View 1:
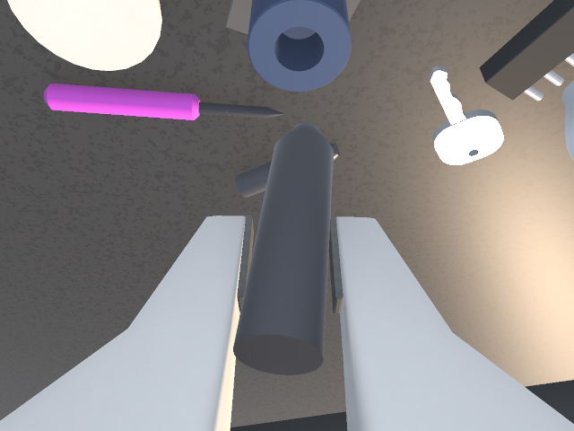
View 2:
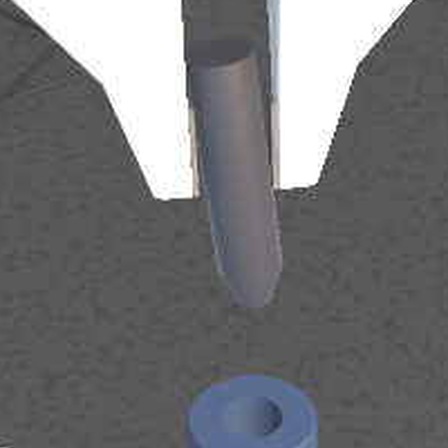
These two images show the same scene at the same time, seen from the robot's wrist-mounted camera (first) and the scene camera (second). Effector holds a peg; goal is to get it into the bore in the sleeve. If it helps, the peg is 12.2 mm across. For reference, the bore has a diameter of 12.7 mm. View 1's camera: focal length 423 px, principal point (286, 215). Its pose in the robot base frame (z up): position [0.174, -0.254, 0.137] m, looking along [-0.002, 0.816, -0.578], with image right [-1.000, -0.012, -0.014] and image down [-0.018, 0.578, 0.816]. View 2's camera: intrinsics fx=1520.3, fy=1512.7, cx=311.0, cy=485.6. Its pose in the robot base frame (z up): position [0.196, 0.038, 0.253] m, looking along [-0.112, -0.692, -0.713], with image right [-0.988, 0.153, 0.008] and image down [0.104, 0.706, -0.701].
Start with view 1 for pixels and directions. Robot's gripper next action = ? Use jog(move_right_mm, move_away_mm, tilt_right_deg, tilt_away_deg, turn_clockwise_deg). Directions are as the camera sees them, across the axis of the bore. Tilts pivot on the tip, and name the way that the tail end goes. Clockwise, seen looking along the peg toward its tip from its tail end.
jog(-1.4, 0.0, 5, 8, 0)
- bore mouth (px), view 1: (299, 50)
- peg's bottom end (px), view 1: (306, 133)
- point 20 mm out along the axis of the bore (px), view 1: (299, 101)
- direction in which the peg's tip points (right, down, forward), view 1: [0.11, -0.73, 0.68]
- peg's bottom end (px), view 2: (255, 300)
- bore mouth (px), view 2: (251, 417)
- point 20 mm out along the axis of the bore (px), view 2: (249, 342)
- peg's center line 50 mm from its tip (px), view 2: (218, 52)
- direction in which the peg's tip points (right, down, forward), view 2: [0.11, 0.77, 0.63]
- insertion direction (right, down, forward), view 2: [-0.01, 0.70, 0.71]
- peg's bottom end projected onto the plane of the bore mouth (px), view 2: (258, 416)
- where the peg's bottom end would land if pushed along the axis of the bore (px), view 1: (304, 49)

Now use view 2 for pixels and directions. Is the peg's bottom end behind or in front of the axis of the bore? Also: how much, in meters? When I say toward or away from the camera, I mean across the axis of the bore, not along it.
0.000 m

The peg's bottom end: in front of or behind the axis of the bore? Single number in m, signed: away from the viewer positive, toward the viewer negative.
0.000
